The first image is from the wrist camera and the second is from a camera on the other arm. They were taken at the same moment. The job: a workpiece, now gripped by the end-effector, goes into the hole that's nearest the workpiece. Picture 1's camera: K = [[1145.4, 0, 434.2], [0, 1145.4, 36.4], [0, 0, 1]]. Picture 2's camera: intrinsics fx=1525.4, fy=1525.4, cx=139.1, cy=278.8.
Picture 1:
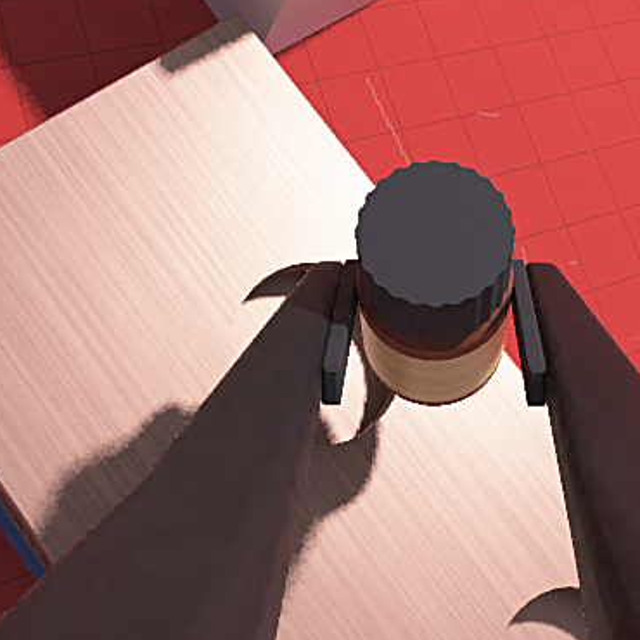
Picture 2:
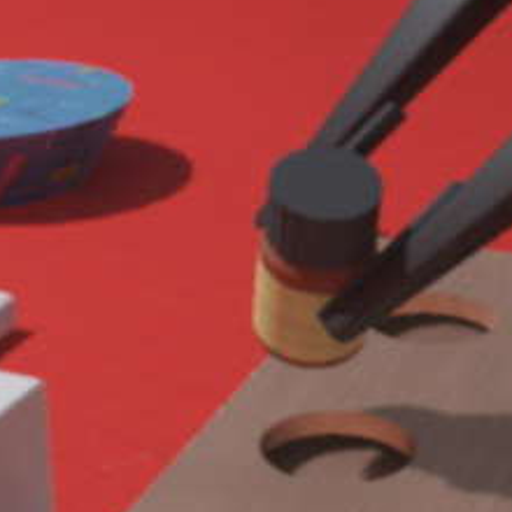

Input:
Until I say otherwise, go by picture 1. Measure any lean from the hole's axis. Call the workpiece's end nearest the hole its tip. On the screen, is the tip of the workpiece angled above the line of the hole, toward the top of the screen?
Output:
No
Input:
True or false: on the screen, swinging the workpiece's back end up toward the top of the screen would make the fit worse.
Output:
True
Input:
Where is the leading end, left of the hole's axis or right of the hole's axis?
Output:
Right
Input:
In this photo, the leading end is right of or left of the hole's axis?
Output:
Right
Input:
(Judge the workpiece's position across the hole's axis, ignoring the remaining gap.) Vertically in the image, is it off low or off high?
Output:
Low
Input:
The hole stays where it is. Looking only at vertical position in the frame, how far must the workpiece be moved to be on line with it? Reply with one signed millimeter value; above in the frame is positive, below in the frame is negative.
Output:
+1.3 mm
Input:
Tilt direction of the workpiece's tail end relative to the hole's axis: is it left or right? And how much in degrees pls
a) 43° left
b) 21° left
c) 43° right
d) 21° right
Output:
b
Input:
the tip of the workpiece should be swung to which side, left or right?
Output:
left
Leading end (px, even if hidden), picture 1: (434, 340)
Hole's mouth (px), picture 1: (318, 350)
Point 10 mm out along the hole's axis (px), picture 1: (336, 335)
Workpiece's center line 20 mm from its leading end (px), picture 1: (434, 289)
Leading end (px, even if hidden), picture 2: (308, 335)
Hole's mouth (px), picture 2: (337, 445)
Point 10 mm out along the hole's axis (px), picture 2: (337, 398)
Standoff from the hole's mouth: 17.2 mm
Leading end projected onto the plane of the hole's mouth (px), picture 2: (308, 415)
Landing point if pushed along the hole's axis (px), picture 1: (397, 365)
